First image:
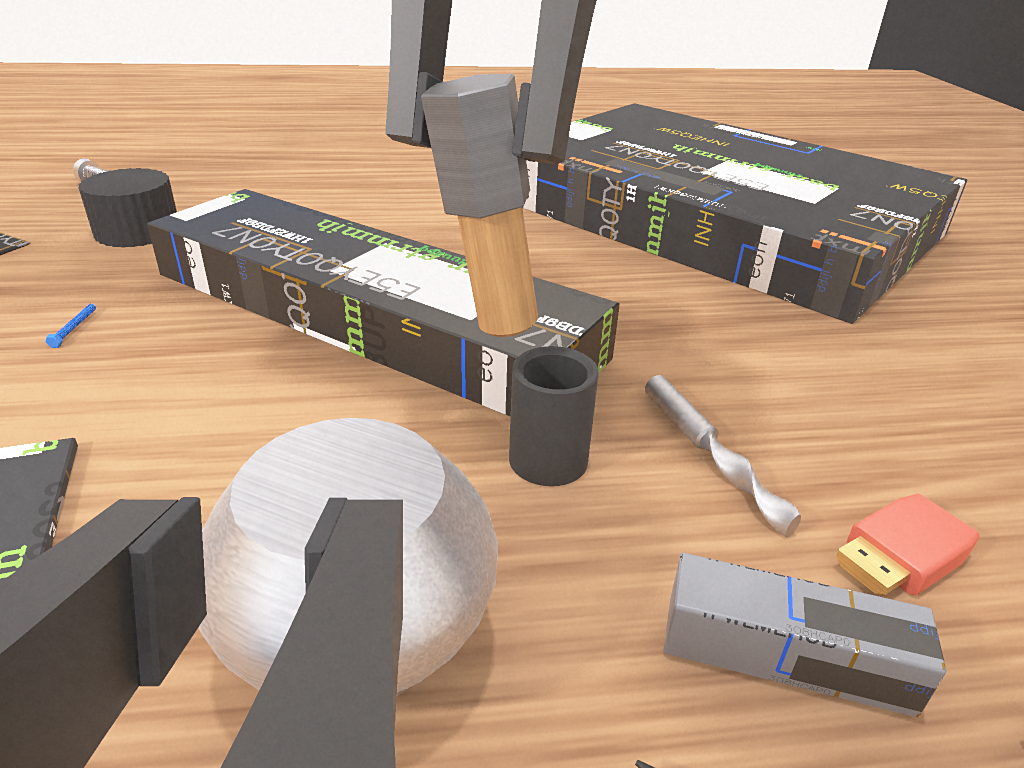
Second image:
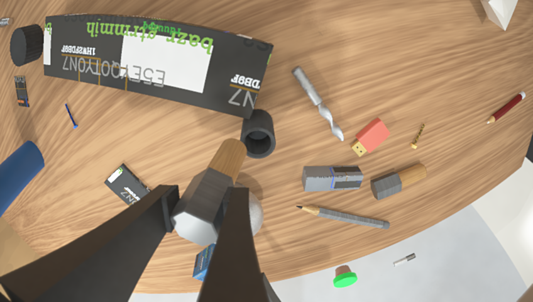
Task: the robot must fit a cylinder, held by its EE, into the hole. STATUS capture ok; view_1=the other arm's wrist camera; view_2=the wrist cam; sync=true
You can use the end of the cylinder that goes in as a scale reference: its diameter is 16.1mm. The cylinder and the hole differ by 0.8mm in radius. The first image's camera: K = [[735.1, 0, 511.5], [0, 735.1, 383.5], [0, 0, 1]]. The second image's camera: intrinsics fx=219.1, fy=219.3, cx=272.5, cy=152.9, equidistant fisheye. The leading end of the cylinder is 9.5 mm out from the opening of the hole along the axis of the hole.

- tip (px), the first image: x=509, y=324
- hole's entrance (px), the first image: x=555, y=367
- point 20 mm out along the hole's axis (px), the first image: x=560, y=302
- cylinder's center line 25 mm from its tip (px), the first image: x=494, y=236
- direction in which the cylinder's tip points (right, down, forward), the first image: [0.15, 0.84, 0.52]
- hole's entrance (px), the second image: x=257, y=144
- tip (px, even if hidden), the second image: x=234, y=148
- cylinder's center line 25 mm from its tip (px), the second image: x=221, y=174
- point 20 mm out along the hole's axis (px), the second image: x=257, y=161
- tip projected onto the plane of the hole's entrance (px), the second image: x=235, y=141
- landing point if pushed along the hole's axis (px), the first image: x=508, y=354
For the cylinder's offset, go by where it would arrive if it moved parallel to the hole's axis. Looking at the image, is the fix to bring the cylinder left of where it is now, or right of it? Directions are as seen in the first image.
The fix is to bring it right.
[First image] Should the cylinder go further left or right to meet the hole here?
right
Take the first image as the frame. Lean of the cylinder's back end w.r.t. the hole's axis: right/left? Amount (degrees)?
11° left
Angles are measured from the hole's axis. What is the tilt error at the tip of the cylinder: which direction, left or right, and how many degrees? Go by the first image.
Right, 11°
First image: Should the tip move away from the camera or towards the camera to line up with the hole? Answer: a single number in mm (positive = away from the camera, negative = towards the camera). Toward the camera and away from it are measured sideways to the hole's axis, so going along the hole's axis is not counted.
-5
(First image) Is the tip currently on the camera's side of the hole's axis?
no
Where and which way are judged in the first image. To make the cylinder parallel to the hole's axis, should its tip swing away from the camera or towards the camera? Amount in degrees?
2° away
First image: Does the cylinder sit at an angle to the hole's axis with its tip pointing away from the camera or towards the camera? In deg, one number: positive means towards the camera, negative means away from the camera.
2
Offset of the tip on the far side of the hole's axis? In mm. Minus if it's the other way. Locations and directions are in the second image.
-1
